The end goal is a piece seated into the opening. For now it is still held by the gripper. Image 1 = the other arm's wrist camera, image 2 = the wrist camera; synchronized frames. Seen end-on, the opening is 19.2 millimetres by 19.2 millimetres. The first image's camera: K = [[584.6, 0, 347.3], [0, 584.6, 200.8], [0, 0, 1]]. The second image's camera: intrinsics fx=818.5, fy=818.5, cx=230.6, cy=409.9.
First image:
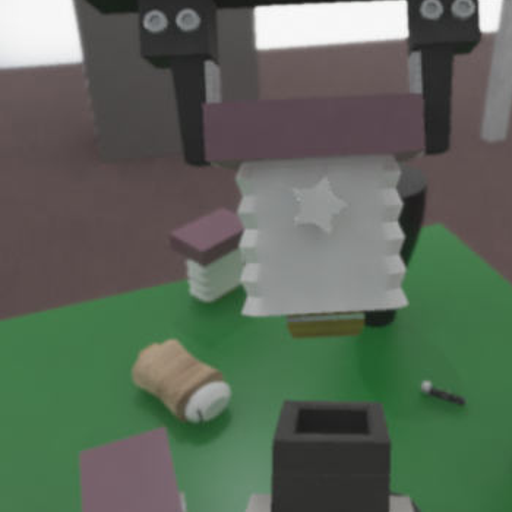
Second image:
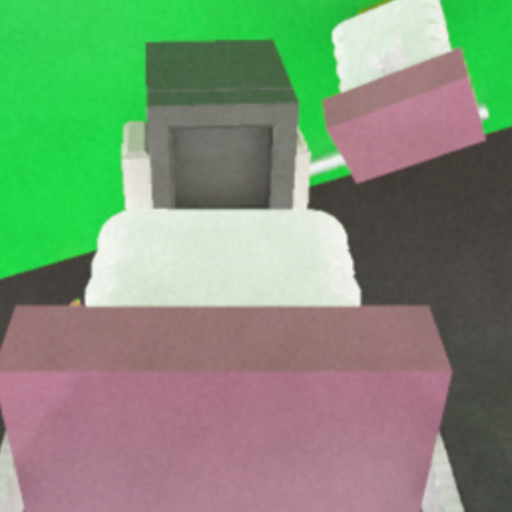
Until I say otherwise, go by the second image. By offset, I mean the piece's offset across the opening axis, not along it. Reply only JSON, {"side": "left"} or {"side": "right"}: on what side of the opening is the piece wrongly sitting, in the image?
{"side": "left"}
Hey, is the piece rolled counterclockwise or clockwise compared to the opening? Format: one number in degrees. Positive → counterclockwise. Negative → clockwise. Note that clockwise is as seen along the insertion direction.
0.0
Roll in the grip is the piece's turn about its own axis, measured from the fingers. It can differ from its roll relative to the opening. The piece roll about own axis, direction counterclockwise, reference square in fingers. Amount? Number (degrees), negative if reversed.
0.0
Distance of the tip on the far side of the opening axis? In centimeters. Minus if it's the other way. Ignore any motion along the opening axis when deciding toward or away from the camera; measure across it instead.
+0.3
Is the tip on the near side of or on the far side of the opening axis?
far side
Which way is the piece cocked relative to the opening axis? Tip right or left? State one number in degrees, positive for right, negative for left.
+4.3
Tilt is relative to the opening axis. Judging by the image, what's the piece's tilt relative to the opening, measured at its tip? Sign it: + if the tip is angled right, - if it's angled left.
4.3°
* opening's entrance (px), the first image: (332, 418)
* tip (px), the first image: (327, 330)
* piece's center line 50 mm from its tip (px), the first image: (317, 137)
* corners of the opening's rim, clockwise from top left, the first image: (298, 405), (366, 406), (370, 433), (293, 432)
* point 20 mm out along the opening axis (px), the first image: (334, 343)
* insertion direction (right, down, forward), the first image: [-0.02, 1.00, -0.01]
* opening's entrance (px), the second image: (223, 178)
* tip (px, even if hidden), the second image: (223, 257)
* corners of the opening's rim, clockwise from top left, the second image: (172, 131), (273, 128), (270, 220), (176, 224)
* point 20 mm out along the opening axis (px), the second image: (232, 225)
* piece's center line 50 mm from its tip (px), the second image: (223, 449)
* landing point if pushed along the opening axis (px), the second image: (213, 196)
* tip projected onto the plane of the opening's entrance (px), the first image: (324, 424)
